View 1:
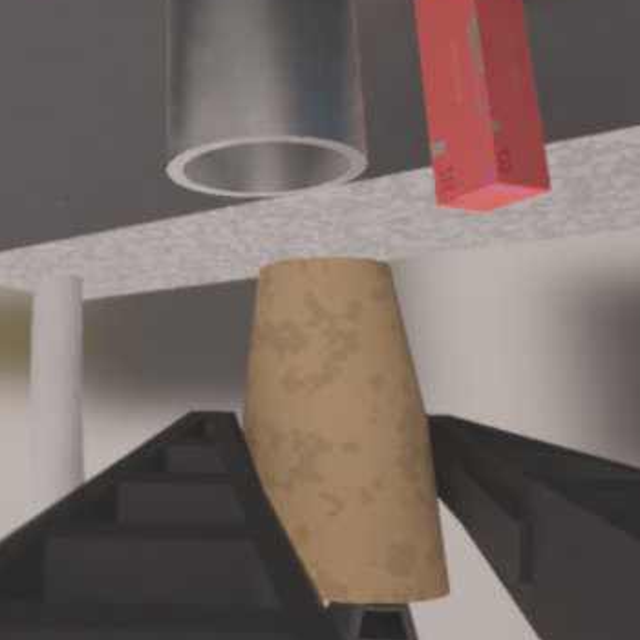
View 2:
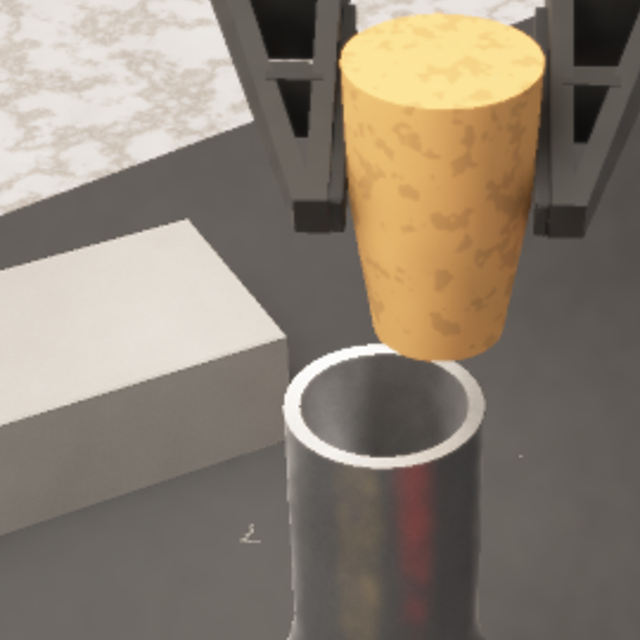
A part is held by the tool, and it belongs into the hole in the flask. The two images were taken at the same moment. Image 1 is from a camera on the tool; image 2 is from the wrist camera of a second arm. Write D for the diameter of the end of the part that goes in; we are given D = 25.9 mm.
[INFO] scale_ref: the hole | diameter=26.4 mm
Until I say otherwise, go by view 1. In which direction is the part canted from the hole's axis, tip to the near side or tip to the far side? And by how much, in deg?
0°
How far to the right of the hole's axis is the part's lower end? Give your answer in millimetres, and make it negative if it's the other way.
8.1
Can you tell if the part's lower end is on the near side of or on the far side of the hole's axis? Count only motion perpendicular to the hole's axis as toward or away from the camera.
far side
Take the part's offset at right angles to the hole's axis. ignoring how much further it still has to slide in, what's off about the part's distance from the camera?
it's too far
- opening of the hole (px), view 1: (265, 169)
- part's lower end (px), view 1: (323, 269)
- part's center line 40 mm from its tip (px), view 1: (341, 555)
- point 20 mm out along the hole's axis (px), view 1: (270, 295)
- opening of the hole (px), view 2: (384, 403)
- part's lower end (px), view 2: (438, 323)
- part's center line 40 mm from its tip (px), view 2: (442, 82)
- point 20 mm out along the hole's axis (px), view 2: (383, 297)
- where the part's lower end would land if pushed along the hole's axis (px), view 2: (437, 406)
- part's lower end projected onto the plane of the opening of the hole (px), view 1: (317, 171)
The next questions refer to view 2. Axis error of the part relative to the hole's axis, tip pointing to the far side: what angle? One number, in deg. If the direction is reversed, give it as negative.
0
